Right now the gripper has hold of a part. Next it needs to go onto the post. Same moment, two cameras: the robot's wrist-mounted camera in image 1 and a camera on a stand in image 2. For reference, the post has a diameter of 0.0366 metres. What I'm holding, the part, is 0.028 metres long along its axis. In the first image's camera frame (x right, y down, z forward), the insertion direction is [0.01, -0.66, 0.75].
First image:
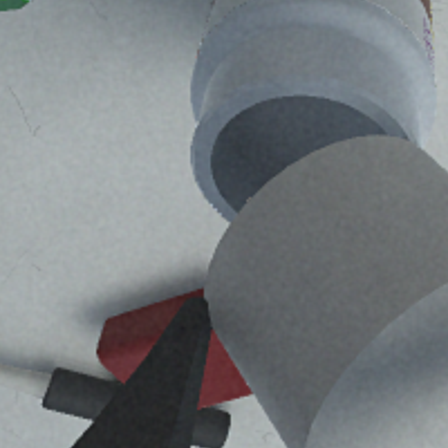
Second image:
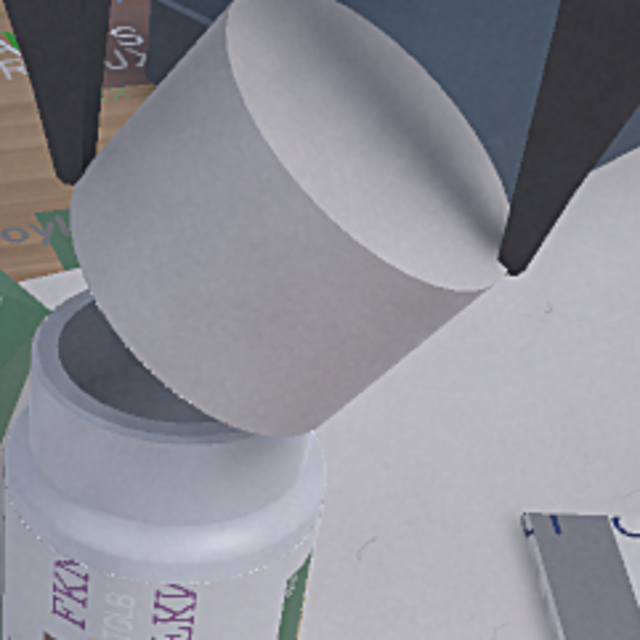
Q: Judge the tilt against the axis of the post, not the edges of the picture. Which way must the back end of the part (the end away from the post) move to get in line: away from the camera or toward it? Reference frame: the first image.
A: Away from the camera
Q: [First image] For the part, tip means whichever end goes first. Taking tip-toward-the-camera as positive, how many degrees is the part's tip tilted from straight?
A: -5 degrees
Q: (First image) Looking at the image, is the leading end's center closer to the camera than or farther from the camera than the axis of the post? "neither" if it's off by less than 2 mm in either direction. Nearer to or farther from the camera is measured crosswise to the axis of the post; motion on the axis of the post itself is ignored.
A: farther
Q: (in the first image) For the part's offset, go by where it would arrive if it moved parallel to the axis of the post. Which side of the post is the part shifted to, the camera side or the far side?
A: The far side, 4 mm.
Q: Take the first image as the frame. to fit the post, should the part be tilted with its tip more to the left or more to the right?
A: right
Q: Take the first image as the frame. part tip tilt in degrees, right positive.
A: -34
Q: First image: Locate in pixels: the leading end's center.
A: (330, 250)
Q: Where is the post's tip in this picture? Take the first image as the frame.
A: (306, 172)
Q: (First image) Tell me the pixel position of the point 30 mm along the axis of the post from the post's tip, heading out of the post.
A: (288, 325)
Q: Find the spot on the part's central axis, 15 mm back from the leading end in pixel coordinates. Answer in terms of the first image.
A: (386, 317)
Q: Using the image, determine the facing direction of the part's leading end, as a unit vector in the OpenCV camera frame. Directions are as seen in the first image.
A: [-0.55, -0.55, 0.63]
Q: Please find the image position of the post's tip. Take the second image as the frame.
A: (176, 350)
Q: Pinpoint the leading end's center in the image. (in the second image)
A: (211, 291)
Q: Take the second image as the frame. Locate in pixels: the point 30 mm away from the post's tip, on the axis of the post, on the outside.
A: (198, 130)
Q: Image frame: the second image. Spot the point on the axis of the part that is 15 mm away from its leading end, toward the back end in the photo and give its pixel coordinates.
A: (294, 211)
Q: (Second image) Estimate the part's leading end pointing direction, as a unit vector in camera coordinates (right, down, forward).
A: [-0.56, 0.47, 0.68]
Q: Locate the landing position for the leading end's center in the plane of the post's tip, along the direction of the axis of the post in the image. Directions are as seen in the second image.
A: (201, 378)
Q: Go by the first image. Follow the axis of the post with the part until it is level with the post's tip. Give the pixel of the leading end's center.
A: (335, 193)
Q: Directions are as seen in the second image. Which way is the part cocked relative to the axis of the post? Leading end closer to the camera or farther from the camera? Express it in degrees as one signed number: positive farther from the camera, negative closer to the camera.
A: 7
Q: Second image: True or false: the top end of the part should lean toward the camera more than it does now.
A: False
